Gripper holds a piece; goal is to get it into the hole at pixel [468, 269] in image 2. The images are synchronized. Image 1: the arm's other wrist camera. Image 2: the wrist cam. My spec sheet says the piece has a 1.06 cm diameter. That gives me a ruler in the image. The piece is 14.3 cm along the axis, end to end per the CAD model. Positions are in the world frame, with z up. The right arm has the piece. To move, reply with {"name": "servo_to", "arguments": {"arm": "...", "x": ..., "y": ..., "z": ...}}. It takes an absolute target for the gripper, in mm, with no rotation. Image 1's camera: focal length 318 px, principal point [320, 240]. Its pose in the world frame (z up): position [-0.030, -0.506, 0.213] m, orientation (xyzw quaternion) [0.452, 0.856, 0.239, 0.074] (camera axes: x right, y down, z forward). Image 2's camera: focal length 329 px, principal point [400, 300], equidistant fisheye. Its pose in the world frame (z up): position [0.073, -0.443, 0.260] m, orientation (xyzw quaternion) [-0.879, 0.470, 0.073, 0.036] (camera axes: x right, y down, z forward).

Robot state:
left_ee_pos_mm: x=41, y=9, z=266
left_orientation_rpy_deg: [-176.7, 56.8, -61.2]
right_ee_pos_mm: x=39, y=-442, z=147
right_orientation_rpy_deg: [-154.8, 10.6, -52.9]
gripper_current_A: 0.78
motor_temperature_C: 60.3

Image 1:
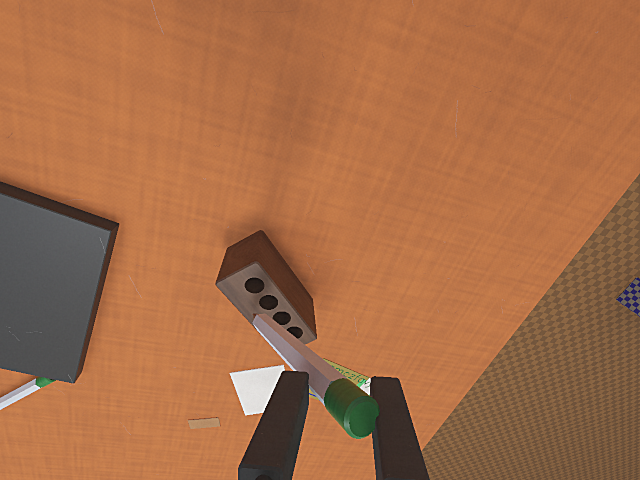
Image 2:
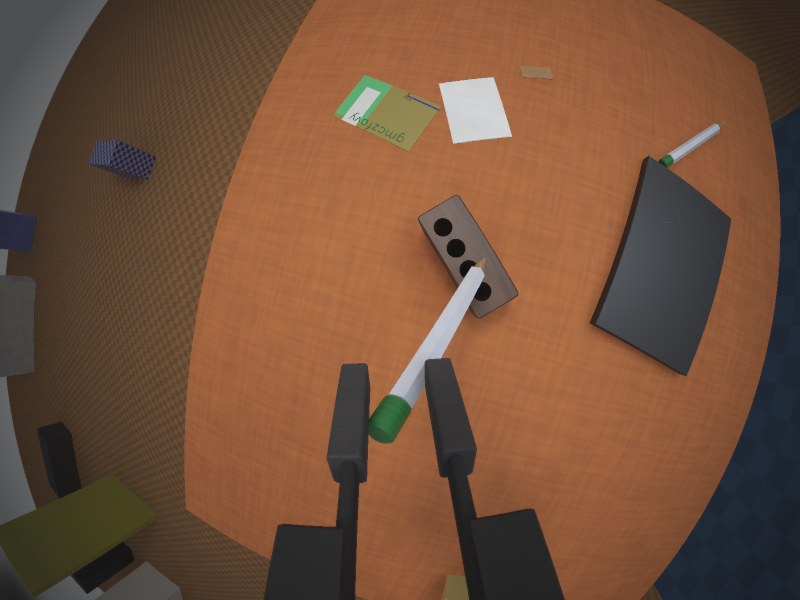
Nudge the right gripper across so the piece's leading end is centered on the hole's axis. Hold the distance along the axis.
{"name": "servo_to", "arguments": {"arm": "right", "x": 28, "y": -437, "z": 147}}
